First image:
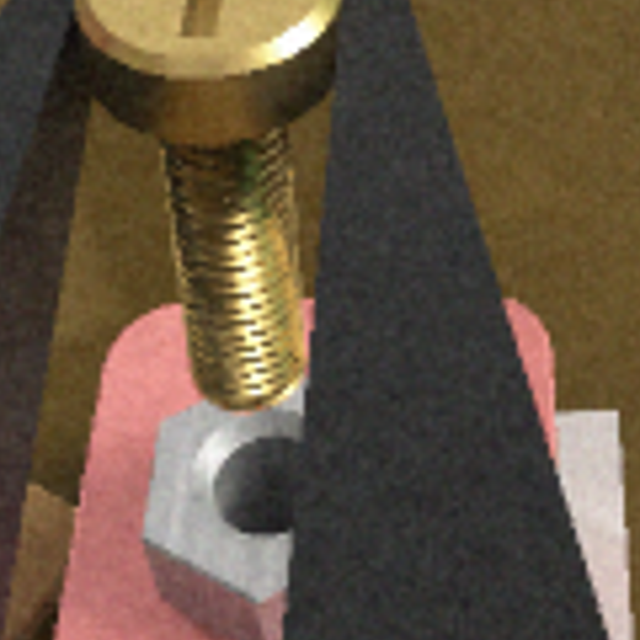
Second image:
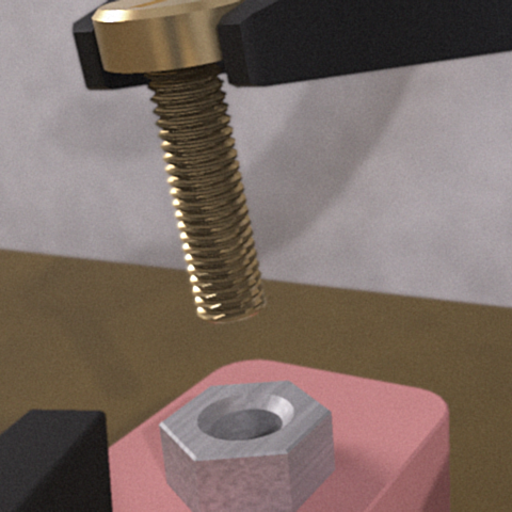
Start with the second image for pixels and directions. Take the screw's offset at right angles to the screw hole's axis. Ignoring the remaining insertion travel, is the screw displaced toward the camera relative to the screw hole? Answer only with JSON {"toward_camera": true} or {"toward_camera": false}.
{"toward_camera": false}
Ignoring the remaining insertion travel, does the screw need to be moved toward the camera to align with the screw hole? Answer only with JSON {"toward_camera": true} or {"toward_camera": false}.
{"toward_camera": true}
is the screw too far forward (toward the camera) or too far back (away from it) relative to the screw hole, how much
too far back, 0.7 mm
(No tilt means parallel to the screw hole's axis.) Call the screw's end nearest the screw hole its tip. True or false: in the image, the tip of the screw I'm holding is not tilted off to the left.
True
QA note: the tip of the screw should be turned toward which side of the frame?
Left
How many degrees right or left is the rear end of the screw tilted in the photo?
5° left.
